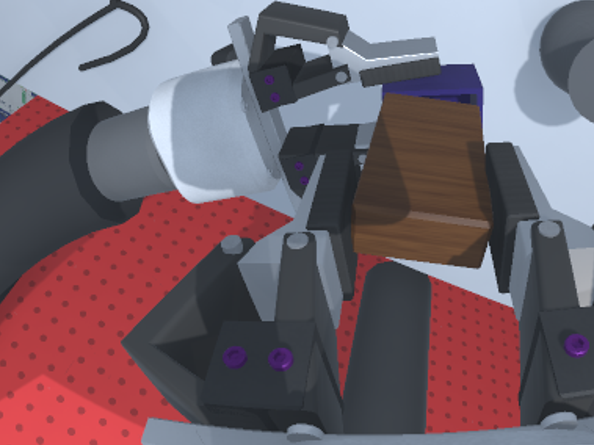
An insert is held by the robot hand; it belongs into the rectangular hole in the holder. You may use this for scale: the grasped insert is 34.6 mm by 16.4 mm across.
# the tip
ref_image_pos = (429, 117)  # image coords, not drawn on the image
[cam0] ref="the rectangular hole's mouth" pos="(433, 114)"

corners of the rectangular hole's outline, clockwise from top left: (387, 97), (477, 93), (476, 131), (390, 135)
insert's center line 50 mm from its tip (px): (422, 197)
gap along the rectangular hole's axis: 12 mm
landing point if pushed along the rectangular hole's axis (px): (428, 104)
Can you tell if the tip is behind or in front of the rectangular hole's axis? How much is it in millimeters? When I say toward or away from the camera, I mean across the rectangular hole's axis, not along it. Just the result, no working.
in front, 5 mm
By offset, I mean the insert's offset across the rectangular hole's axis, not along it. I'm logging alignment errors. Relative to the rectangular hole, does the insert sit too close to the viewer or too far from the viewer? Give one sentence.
It sits too close to the viewer.
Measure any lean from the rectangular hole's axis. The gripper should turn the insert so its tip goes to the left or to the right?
So the tip goes to the left.
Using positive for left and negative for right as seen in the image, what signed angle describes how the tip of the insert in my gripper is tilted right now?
-5°
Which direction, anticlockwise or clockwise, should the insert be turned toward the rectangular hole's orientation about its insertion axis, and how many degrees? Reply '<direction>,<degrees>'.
anticlockwise,10
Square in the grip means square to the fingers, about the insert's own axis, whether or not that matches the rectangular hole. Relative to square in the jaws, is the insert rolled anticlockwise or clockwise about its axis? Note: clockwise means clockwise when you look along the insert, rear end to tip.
clockwise
